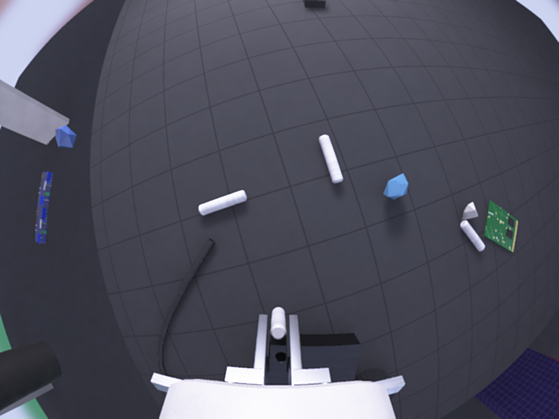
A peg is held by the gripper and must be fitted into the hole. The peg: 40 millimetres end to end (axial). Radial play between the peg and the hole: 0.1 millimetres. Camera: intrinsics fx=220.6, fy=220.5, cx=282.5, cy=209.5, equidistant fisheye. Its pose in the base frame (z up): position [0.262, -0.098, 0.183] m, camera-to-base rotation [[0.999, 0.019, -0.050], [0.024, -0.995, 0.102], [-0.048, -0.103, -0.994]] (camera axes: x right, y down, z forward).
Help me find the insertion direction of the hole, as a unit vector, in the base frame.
[0.00, 0.00, -1.00]
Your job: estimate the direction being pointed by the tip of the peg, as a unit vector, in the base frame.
[-0.06, -0.08, -0.99]
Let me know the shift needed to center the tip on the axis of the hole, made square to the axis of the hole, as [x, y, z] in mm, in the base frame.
[2.8, -38.6, 0.0]
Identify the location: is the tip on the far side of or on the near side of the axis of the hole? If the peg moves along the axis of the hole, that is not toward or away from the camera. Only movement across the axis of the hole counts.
Near side
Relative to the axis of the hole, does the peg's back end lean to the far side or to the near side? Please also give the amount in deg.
Near side, 4.8°
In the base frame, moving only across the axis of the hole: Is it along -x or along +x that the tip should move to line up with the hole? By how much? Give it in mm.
+x, 2.8 mm
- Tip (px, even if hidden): (278, 312)
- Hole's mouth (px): (281, 357)
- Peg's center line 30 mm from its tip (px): (278, 326)
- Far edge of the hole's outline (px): (280, 362)
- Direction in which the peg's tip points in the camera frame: [-0.02, 0.18, 0.98]
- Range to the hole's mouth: 17.9 cm
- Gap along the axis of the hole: 0.5 mm
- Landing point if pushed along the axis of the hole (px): (278, 312)
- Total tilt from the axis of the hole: 5.7°
